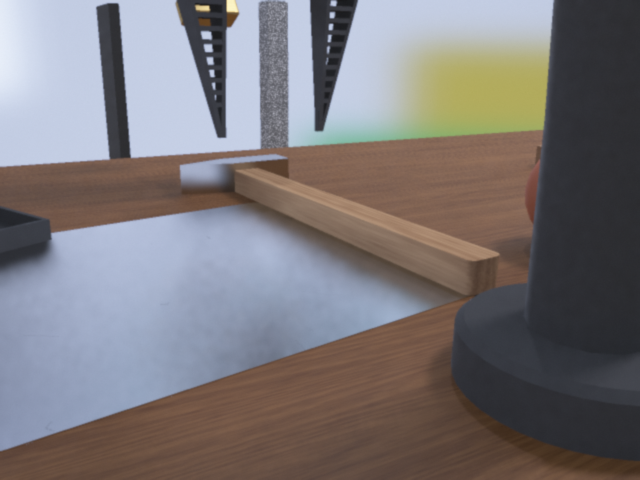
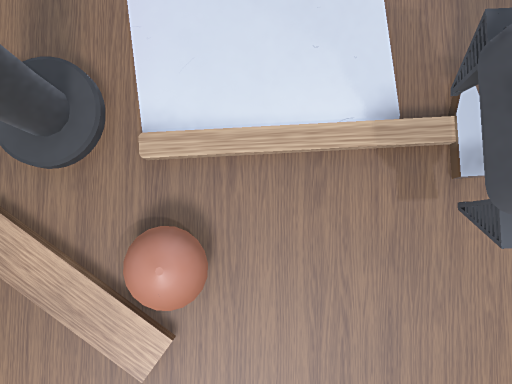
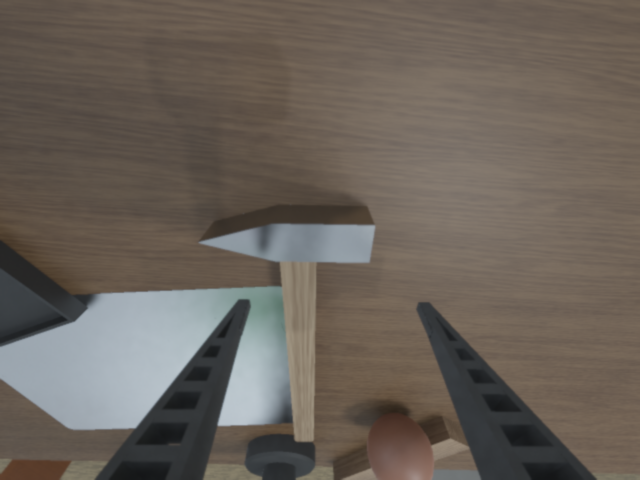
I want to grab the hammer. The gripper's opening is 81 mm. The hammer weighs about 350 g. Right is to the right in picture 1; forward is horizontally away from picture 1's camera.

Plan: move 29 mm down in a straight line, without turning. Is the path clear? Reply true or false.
true
